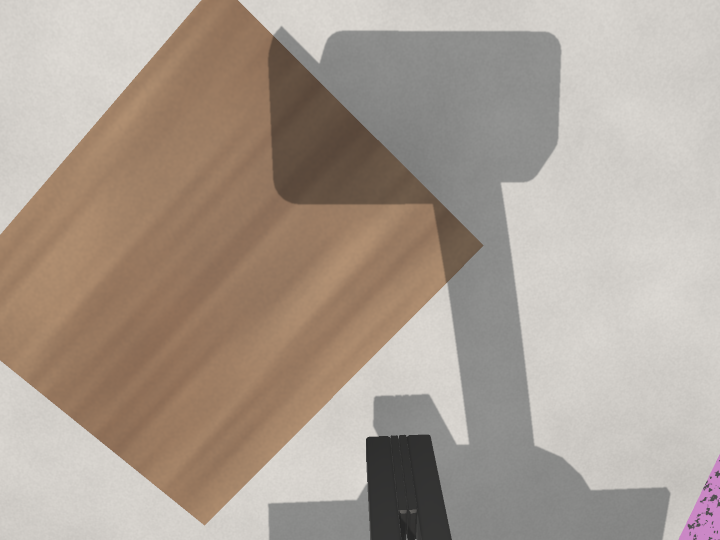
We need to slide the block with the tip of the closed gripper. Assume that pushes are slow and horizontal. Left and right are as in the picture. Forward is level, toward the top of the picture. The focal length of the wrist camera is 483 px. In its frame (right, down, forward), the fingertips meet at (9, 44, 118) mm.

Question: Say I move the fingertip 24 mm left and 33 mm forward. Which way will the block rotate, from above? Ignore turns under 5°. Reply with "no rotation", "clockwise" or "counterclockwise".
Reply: no rotation
